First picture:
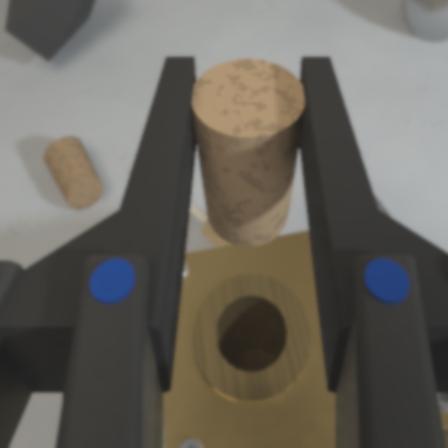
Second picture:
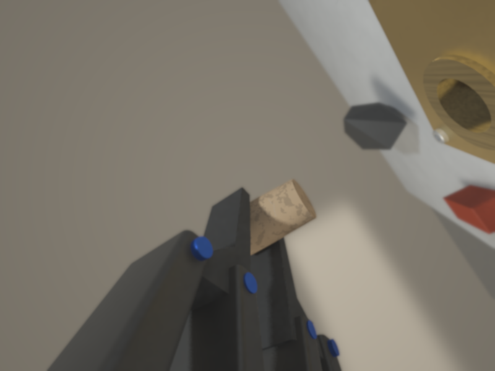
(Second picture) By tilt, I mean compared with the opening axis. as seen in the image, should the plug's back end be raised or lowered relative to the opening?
it should be lowered.
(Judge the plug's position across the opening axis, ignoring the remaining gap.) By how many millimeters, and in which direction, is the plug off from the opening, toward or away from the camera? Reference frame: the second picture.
1.0 mm toward the camera
